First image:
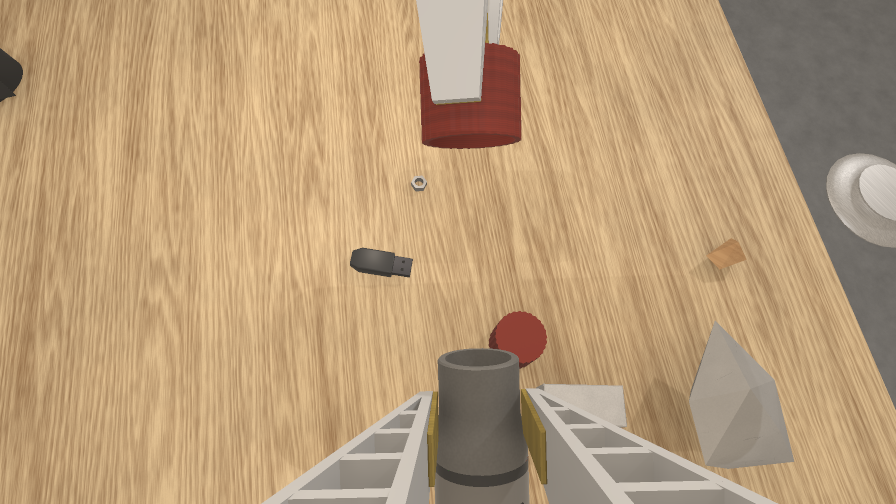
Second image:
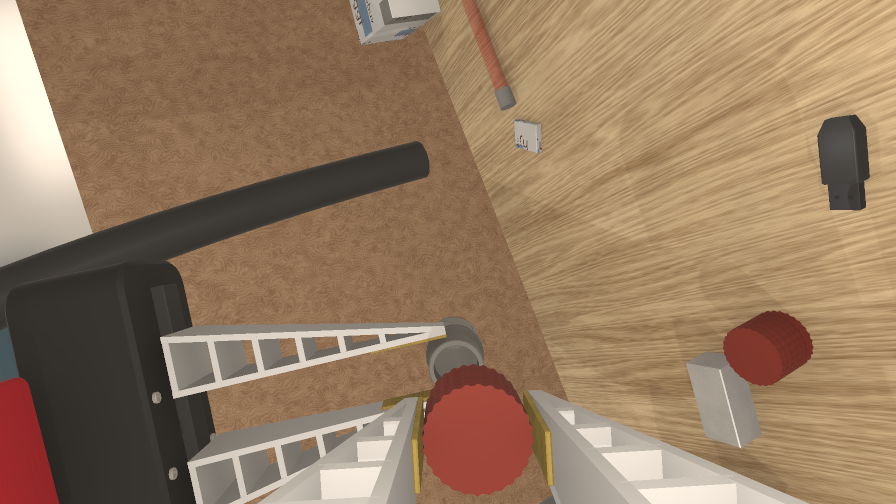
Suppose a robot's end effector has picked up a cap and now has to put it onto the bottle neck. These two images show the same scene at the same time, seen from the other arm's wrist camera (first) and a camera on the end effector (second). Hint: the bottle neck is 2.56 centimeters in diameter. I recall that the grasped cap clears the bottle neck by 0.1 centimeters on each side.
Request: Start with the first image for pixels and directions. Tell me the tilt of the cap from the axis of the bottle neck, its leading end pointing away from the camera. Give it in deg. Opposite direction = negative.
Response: 0.2
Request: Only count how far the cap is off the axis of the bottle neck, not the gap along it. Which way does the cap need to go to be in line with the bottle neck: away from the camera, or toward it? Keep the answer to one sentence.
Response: It needs to go toward the camera.
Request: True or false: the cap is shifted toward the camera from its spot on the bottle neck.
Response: False
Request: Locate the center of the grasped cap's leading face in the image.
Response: [471, 141]
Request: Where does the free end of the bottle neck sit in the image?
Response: [478, 357]
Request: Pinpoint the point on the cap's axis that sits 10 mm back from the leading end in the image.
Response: [470, 109]
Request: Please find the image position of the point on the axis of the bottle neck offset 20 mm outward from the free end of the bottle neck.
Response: [476, 294]
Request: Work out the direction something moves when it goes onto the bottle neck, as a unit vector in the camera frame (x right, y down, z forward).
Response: [0.03, 1.00, 0.05]
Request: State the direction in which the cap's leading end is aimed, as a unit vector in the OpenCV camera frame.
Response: [0.03, 1.00, 0.06]
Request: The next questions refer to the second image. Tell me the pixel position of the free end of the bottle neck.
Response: [456, 367]
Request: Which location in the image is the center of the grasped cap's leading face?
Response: [473, 411]
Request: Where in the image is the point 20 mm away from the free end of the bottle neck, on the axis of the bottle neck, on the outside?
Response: [457, 378]
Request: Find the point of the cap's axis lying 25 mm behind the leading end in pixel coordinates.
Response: [477, 439]
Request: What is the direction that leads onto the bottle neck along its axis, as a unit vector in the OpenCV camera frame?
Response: [-0.01, -0.01, 1.00]
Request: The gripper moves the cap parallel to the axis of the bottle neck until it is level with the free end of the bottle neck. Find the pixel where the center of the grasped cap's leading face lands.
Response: [465, 365]
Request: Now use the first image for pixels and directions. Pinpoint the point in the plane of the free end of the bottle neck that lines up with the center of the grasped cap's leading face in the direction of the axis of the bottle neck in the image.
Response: [477, 354]
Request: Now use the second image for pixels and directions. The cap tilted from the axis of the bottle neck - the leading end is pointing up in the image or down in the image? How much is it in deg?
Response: 0.0°
